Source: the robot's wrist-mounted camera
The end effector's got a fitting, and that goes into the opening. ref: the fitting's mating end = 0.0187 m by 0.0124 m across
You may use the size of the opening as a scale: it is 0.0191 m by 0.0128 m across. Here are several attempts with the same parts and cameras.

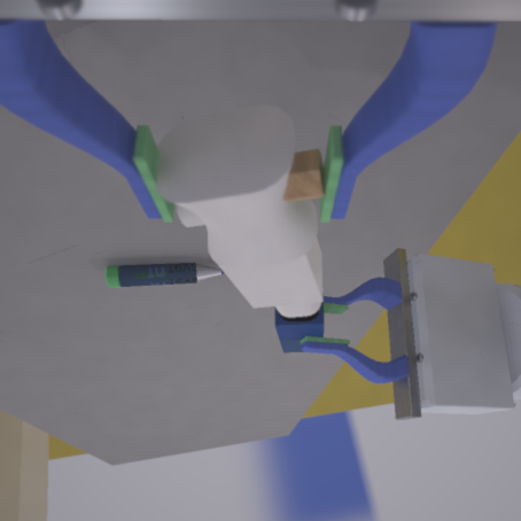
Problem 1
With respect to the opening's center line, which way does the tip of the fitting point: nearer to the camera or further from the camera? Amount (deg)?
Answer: 2° nearer
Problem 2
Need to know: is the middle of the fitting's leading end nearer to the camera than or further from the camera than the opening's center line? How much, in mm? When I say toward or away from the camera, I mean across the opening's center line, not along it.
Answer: 4.9 mm nearer
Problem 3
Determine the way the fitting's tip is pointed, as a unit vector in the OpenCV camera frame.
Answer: [0.23, 0.29, 0.93]

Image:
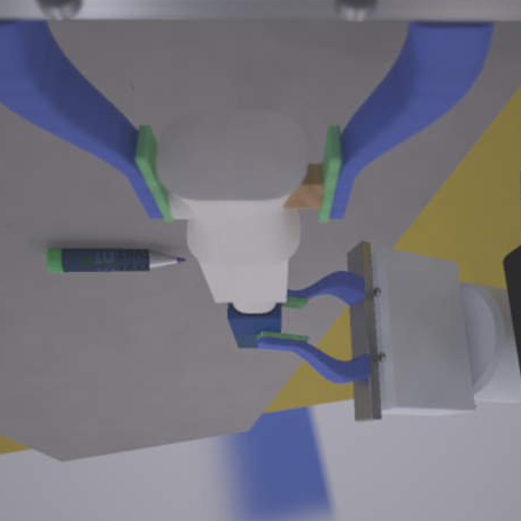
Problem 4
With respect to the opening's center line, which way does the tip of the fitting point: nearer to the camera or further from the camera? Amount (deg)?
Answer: 0°
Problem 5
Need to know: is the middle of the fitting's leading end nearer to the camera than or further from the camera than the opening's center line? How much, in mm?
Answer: 0.0 mm
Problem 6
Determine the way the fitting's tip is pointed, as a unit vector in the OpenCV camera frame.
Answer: [-0.01, 0.26, 0.96]

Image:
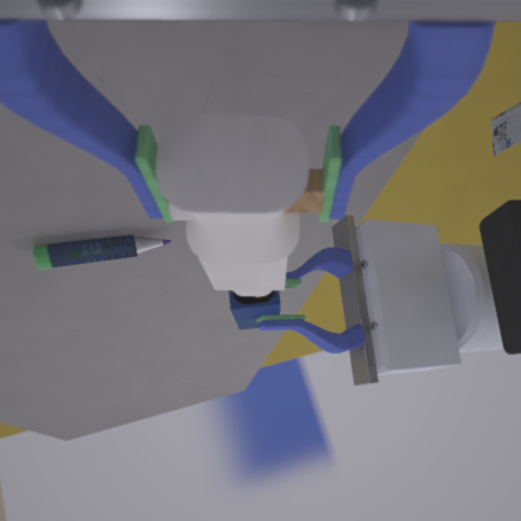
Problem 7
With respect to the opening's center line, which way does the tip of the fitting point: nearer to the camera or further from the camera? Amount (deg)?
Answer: 0°
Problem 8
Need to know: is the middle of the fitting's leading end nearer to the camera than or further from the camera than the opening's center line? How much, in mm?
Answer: 0.2 mm nearer
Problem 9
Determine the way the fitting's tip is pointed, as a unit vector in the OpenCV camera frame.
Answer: [-0.02, 0.16, 0.99]

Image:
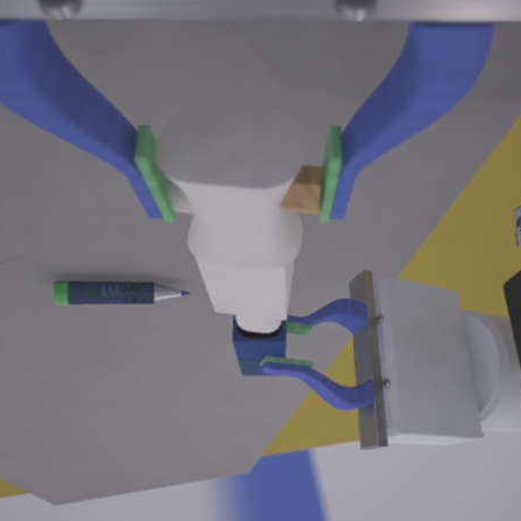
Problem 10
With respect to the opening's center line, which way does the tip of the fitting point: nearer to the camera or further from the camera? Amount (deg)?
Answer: 2° nearer
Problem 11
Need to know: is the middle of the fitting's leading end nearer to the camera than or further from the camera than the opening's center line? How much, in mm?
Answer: 0.1 mm nearer
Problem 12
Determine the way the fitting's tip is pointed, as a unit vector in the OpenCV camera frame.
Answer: [0.02, 0.38, 0.92]

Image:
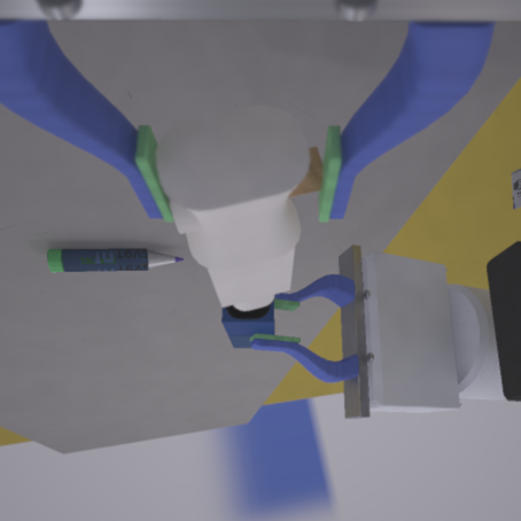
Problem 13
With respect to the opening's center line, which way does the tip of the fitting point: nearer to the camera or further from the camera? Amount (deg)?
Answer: 1° further
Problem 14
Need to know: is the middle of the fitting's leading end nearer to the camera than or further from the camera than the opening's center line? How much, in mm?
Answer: 0.3 mm further
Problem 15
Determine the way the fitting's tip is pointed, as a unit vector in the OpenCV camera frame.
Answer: [-0.02, 0.24, 0.97]
